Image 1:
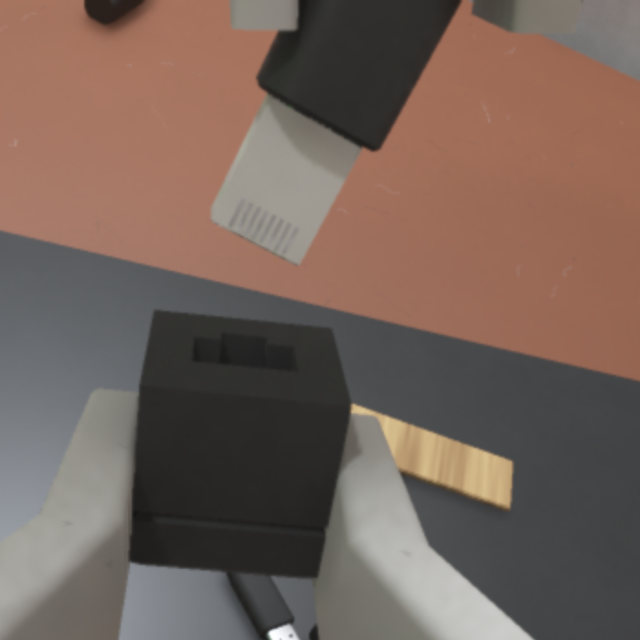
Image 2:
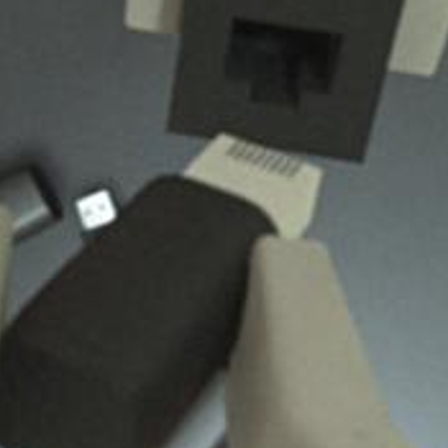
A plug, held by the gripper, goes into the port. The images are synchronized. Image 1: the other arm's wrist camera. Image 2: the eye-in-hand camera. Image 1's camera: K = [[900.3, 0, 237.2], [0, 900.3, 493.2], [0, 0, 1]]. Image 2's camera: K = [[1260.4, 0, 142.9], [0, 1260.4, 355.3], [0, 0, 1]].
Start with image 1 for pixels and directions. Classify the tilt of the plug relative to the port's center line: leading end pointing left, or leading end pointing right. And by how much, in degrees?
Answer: Left, 21 degrees
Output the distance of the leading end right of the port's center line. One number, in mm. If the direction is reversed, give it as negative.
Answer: -0.7
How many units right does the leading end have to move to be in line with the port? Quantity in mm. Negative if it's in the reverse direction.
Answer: 0.7
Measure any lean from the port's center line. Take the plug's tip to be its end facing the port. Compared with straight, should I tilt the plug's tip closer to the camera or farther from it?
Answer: Farther from the camera.
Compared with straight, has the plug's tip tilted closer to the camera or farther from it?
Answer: Closer to the camera.
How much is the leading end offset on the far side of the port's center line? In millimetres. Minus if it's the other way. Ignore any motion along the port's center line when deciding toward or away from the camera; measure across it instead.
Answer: 9.1
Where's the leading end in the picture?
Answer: (253, 238)
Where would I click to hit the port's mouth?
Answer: (244, 353)
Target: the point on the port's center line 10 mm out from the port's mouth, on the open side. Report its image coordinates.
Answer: (255, 271)
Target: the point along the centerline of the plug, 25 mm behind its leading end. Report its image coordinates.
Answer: (360, 29)
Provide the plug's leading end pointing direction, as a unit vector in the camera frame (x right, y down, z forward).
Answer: [-0.46, 0.79, 0.40]
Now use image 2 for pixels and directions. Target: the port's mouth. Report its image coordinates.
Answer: (282, 57)
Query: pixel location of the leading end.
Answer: (266, 177)
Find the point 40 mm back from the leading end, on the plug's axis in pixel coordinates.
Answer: (84, 386)
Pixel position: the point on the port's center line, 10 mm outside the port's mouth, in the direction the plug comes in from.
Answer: (281, 94)
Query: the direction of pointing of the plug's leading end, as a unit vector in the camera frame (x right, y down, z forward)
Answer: [0.45, -0.54, 0.71]
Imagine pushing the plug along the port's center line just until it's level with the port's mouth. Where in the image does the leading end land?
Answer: (268, 132)
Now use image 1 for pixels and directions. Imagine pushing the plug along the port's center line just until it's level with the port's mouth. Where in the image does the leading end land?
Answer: (242, 324)
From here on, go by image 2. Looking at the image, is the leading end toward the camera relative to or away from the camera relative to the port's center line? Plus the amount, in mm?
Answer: Away, 9.0 mm
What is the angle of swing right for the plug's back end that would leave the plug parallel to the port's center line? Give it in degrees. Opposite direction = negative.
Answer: 21
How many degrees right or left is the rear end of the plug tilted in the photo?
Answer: 21° left.
